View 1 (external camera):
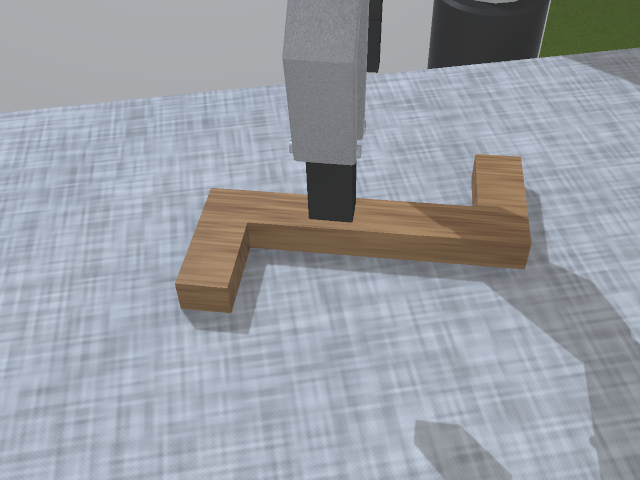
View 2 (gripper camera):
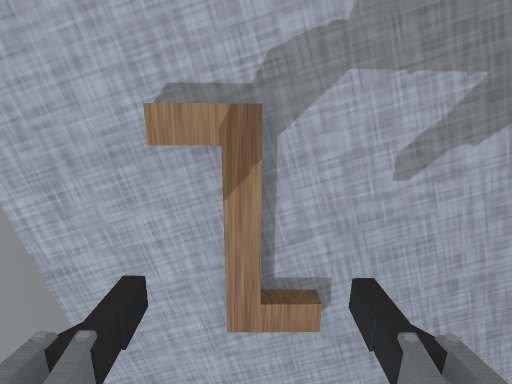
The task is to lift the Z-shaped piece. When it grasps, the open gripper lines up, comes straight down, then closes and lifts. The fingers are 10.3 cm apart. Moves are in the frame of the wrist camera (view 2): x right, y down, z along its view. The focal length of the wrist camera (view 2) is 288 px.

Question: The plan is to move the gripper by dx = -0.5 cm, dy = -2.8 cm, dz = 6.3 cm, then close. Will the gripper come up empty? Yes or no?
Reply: No

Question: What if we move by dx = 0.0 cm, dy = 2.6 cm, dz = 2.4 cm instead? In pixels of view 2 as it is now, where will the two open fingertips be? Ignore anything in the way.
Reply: (162, 321) and (336, 323)

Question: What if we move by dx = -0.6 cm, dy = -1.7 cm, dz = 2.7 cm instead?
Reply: (153, 246) and (325, 248)

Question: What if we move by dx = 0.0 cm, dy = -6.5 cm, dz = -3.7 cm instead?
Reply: (110, 152) and (381, 157)

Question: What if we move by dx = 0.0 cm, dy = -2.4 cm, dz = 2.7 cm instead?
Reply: (164, 236) and (335, 238)
